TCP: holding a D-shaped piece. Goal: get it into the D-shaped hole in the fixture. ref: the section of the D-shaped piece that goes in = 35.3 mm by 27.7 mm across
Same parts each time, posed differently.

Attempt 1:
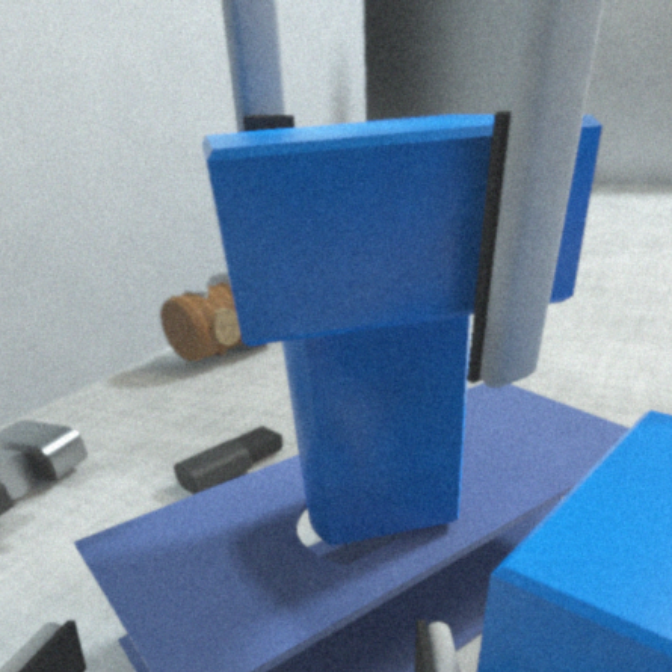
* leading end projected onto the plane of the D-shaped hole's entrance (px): (383, 515)
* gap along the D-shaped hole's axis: 1.1 mm

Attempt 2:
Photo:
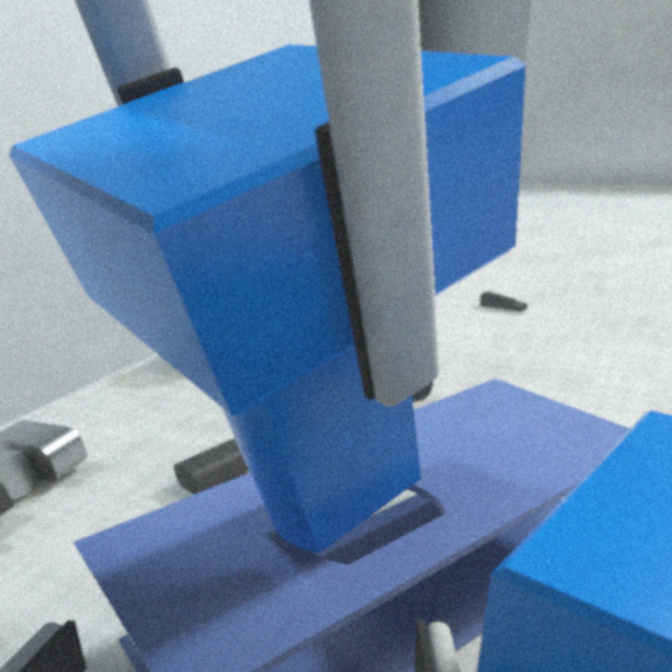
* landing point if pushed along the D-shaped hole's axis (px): (346, 518)
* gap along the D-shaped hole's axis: 6.6 mm

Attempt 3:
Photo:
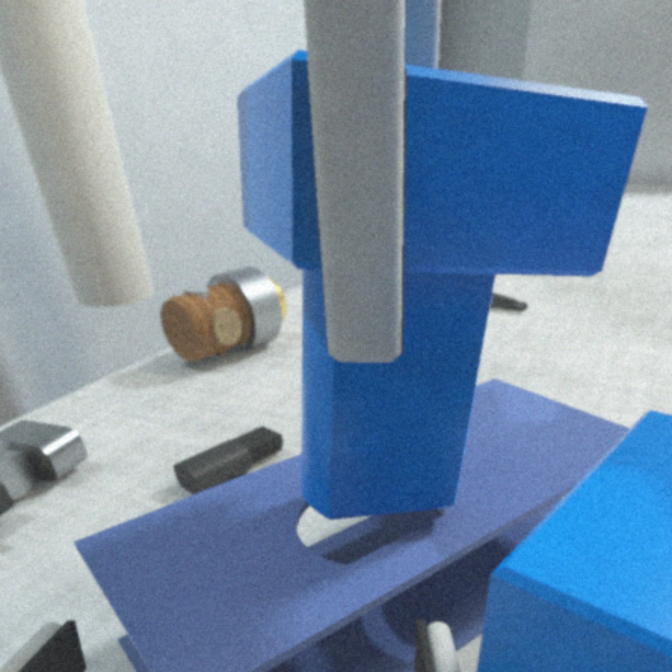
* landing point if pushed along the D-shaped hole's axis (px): (378, 513)
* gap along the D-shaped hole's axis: 5.6 mm

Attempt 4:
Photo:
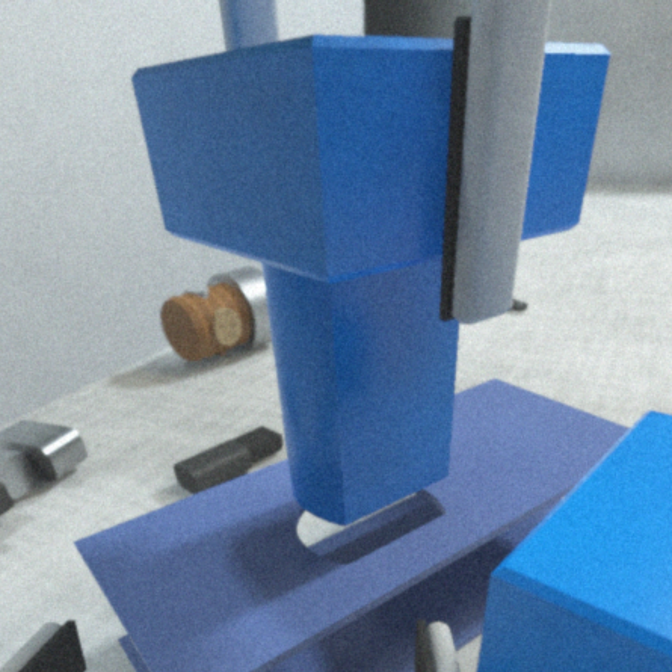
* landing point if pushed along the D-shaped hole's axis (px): (371, 517)
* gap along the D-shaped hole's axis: 9.2 mm

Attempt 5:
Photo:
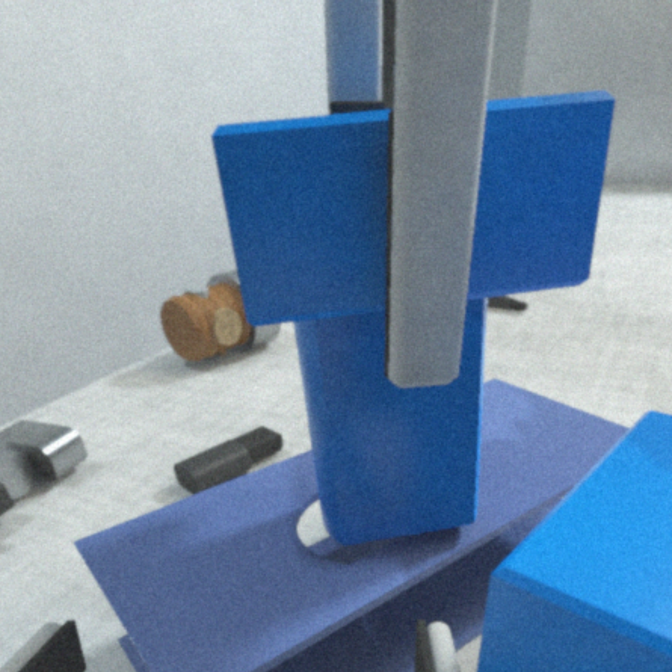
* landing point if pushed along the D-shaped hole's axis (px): (398, 521)
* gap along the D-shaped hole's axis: 2.2 mm

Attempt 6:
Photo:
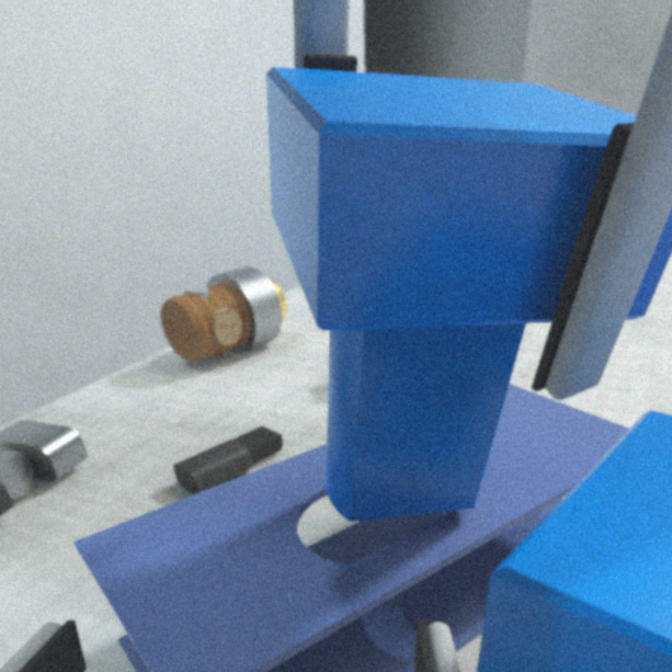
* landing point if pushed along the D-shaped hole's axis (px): (400, 507)
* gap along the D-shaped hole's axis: 5.0 mm

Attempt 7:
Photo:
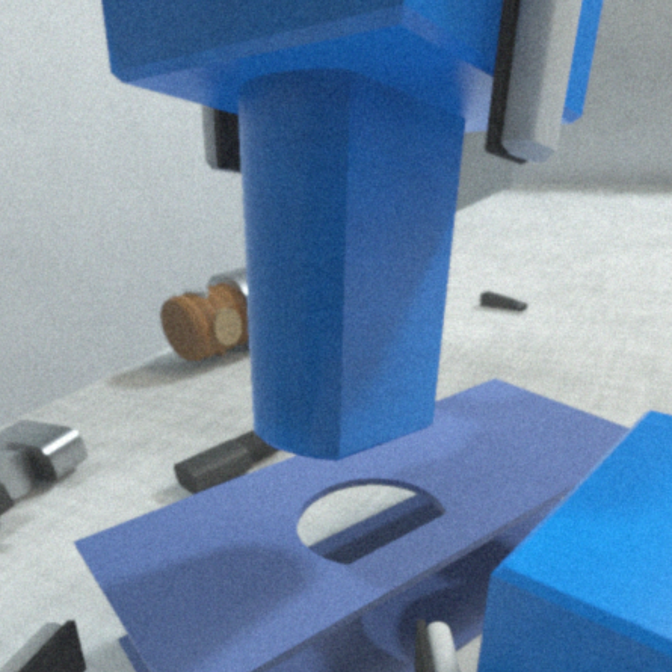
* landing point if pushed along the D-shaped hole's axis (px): (353, 544)
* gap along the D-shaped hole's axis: 27.2 mm

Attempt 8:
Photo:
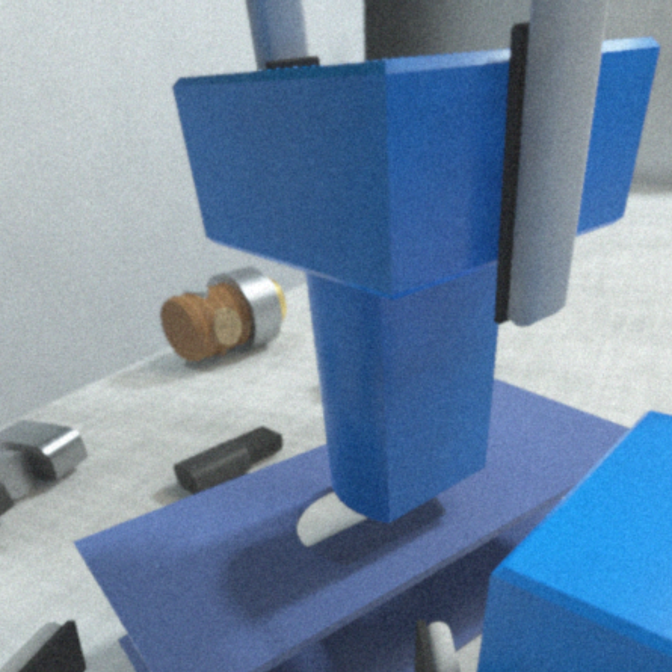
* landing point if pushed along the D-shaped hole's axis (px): (407, 510)
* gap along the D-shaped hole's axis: 8.9 mm
